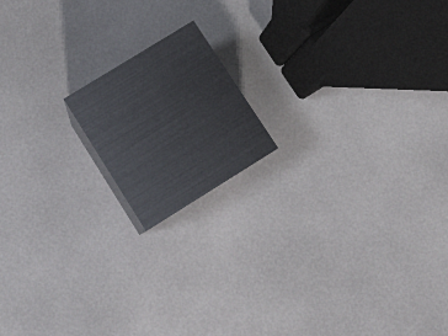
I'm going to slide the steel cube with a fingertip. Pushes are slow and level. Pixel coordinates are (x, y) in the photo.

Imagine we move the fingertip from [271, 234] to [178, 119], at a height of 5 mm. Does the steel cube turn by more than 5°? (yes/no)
yes
